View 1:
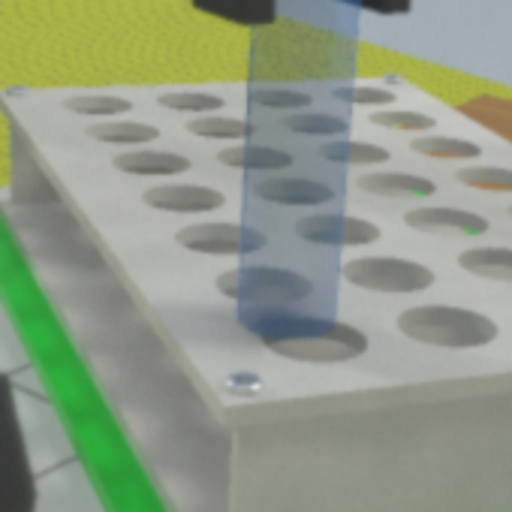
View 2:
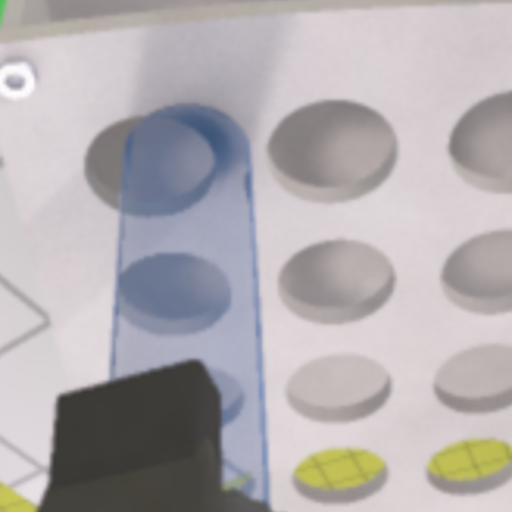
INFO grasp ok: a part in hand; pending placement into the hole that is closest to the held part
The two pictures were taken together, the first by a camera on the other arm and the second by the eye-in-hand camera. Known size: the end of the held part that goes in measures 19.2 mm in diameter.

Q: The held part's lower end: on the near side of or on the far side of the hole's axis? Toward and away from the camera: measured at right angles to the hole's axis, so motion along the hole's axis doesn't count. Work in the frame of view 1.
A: Far side
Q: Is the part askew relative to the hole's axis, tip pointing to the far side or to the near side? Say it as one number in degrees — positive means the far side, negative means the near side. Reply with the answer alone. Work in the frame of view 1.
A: 0
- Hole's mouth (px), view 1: (314, 339)
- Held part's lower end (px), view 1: (286, 322)
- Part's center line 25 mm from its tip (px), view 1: (293, 199)
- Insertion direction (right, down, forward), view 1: [-0.07, 0.92, 0.38]
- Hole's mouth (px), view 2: (149, 168)
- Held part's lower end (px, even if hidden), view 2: (187, 151)
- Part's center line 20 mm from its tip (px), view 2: (187, 238)
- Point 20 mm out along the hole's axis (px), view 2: (146, 255)
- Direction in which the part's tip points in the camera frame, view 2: [0.00, -0.80, 0.60]
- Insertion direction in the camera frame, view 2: [0.00, -0.80, 0.60]
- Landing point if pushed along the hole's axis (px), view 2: (187, 146)
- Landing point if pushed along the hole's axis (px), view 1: (285, 328)
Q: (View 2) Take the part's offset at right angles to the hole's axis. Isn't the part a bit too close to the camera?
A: Yes
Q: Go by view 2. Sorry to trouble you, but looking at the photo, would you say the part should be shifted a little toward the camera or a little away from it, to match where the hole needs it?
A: away
